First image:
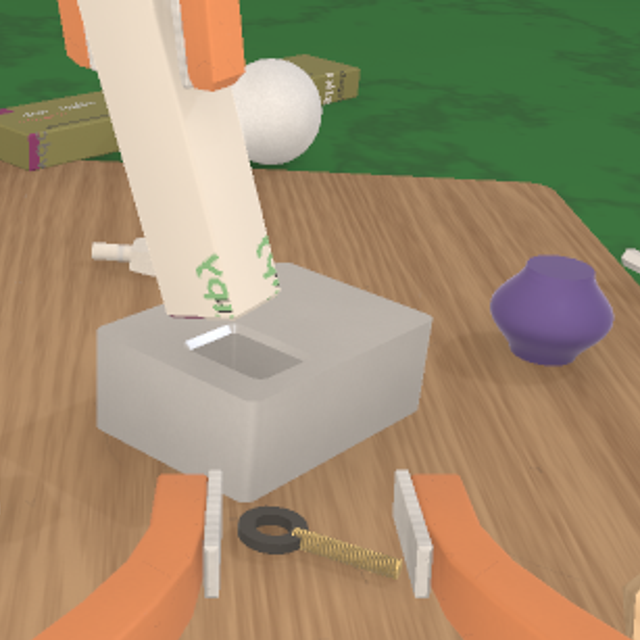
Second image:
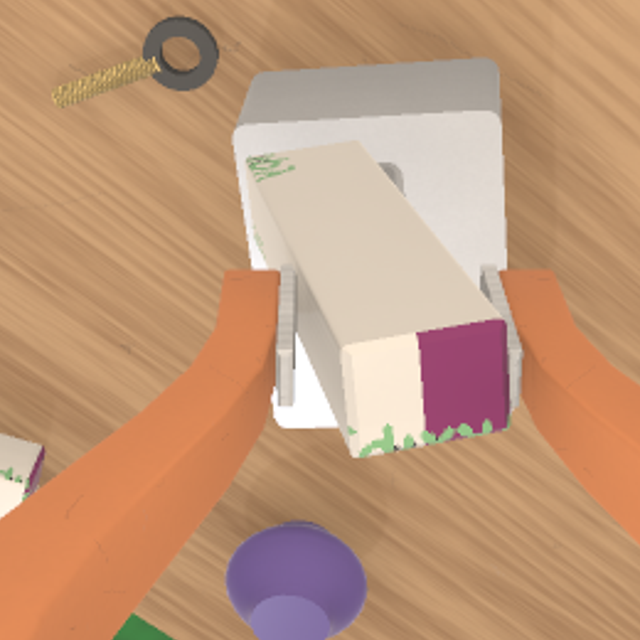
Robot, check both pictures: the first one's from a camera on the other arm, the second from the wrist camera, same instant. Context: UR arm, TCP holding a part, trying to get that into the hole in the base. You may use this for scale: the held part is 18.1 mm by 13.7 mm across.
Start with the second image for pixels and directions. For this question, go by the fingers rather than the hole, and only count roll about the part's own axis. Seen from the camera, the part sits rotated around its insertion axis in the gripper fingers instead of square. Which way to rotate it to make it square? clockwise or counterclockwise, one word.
clockwise

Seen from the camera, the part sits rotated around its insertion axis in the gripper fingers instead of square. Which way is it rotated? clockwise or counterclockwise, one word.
counterclockwise

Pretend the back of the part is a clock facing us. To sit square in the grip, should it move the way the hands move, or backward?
It should move the way the hands move, 6°.

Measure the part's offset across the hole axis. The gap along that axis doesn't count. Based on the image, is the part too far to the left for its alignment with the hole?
Yes

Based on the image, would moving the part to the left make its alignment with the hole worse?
Yes

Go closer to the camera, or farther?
Farther.

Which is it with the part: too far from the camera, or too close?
Too close to the camera, 10.1 mm.

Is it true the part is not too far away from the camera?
Yes

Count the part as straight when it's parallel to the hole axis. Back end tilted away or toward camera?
toward

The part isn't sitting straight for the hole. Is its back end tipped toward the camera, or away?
Toward

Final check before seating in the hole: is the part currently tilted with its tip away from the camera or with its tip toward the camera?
It is tilted with its tip 12° away from the camera.

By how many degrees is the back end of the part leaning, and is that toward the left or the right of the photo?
15°, toward the right.
